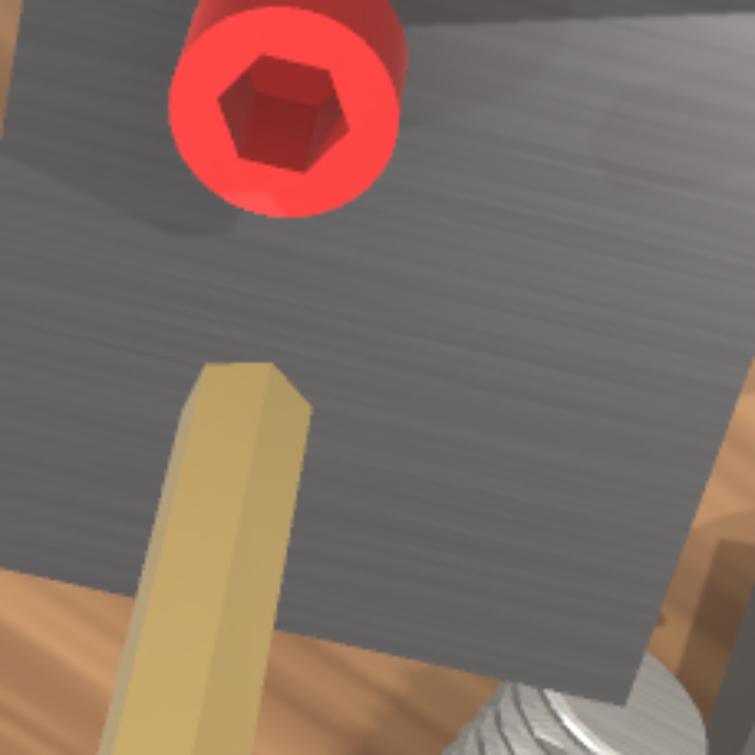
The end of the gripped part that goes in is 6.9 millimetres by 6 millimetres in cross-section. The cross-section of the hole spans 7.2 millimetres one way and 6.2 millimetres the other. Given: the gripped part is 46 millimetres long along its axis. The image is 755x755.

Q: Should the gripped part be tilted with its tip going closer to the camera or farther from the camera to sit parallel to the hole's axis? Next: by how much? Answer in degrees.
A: Farther, 5°
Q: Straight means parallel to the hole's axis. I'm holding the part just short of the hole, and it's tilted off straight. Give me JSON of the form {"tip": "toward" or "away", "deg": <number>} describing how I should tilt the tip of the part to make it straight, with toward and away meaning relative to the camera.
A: {"tip": "away", "deg": 5}
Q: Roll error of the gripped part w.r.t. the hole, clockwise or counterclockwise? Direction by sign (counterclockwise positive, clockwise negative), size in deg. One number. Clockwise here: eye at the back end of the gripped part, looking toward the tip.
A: 19
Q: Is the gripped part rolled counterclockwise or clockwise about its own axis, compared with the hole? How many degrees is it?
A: Counterclockwise, 19°
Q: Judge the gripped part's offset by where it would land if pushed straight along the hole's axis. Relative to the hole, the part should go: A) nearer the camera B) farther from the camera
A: A
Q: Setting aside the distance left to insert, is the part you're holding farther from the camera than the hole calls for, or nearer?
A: Farther
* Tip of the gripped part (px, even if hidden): [247, 405]
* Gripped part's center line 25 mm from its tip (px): [176, 743]
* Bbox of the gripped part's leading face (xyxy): [194, 364, 301, 444]
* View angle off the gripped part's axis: 38°
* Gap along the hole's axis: 9.3 mm
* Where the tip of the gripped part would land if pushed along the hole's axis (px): [266, 315]
